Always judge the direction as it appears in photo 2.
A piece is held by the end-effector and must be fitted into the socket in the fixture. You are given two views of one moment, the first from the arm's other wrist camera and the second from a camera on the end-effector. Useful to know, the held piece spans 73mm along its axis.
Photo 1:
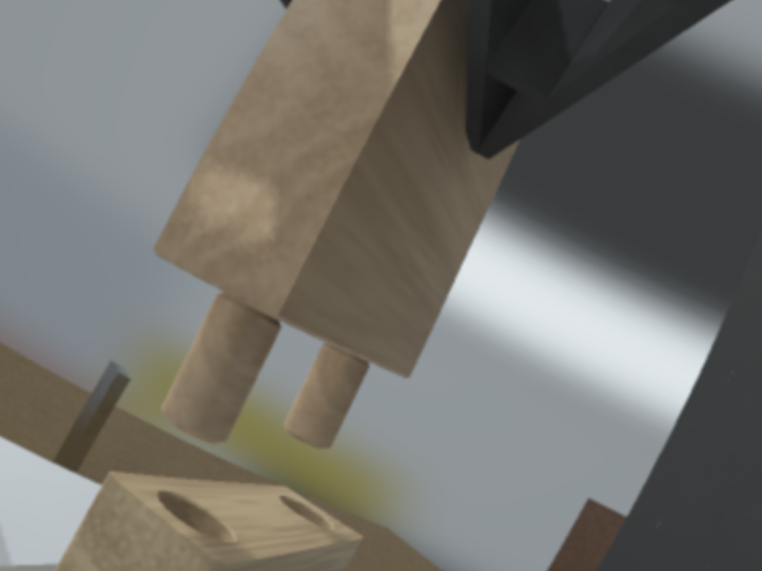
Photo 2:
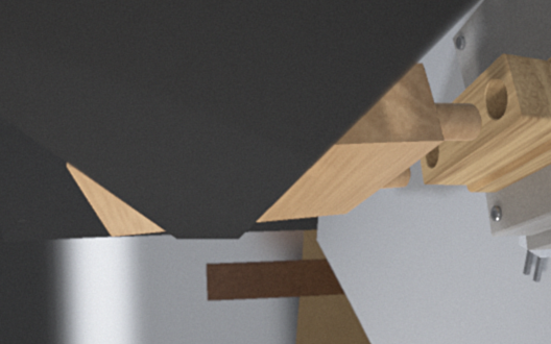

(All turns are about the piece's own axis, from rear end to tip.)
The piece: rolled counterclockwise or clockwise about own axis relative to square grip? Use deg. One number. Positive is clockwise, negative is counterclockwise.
9.6
